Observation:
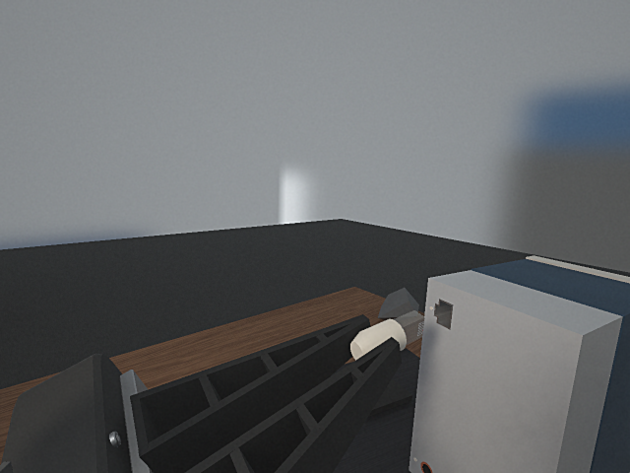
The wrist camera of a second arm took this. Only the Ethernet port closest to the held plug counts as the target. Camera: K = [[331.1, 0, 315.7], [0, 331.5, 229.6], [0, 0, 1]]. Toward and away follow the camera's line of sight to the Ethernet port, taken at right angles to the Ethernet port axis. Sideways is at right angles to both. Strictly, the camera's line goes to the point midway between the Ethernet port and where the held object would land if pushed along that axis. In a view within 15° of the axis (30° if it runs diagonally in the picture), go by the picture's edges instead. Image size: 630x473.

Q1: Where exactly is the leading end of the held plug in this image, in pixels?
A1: (418, 323)
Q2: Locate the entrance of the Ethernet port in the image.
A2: (444, 314)
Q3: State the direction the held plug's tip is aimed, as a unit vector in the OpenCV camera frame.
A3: [0.86, -0.20, 0.48]
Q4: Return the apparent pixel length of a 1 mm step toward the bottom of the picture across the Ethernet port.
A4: 2.0
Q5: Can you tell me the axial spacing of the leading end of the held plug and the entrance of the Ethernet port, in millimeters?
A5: 21.4 mm
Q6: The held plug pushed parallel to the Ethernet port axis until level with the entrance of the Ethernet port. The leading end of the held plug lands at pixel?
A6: (447, 315)
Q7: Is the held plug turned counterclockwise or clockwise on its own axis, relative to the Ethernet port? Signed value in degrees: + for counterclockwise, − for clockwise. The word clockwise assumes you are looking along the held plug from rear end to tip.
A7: -10
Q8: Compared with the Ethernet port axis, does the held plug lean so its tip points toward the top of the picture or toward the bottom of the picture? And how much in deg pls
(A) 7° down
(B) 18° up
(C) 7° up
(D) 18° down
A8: C
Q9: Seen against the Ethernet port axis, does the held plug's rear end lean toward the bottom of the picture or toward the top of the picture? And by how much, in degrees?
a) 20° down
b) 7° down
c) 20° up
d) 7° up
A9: b
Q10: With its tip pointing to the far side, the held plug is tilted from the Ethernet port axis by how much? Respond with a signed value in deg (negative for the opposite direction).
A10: -4
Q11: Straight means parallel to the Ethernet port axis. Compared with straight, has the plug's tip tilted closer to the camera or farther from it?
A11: Closer to the camera.
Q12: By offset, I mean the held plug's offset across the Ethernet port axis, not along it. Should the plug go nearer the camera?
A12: No
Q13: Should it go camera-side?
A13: No.
